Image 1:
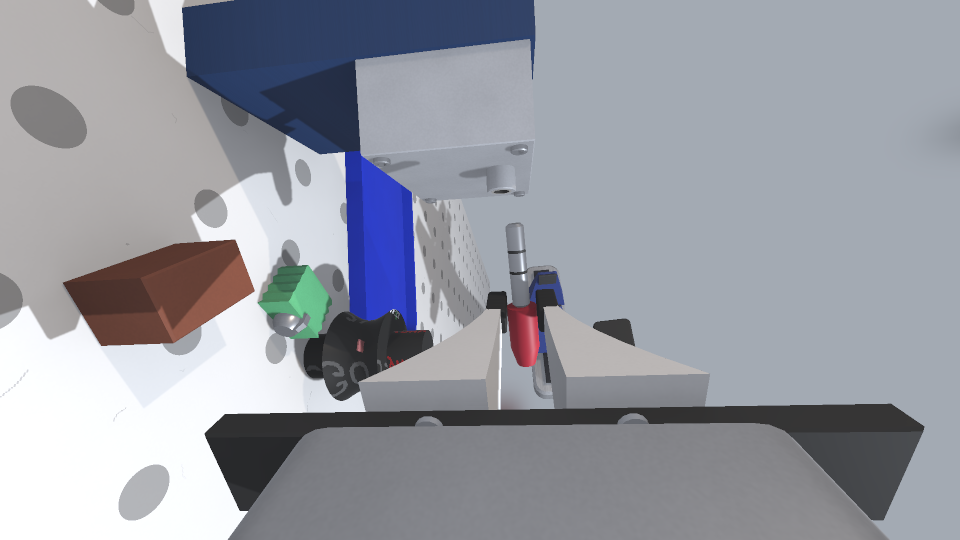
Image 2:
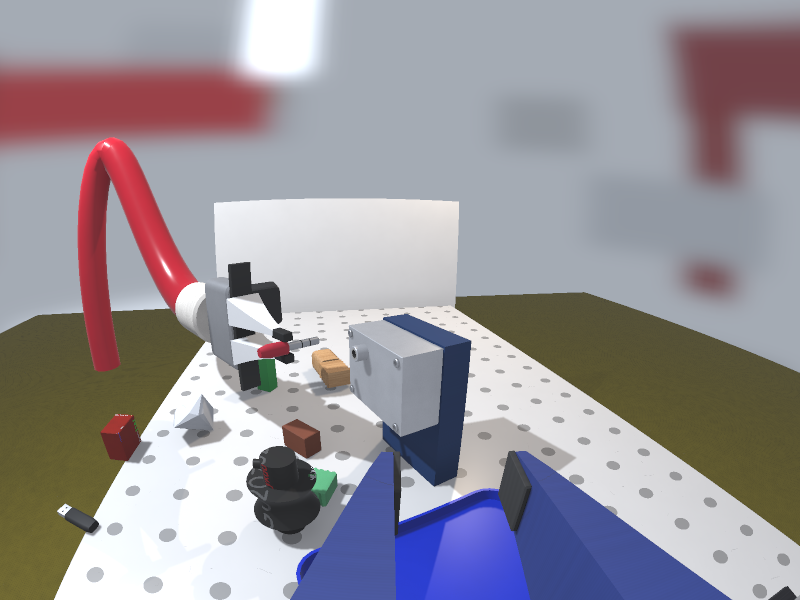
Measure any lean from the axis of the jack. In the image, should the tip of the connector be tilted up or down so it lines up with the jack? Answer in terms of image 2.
down
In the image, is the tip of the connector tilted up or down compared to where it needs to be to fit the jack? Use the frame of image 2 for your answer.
up
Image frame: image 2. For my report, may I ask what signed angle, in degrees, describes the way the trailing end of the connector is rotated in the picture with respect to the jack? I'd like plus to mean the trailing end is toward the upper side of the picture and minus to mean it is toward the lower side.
-3°
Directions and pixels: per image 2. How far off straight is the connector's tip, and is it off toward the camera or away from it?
14°, away from the camera
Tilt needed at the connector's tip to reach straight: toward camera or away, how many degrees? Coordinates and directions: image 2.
Toward, 14°
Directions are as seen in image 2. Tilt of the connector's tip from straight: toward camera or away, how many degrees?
Away, 14°
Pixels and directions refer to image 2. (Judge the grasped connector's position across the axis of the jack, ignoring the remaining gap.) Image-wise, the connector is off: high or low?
High
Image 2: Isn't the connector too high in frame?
Yes
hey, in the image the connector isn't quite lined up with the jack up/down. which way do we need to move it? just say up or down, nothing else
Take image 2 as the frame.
down
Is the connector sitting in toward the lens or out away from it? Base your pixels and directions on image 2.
out
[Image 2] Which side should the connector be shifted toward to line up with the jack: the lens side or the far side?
the lens side
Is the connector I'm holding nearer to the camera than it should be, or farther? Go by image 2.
It's farther than it should be.
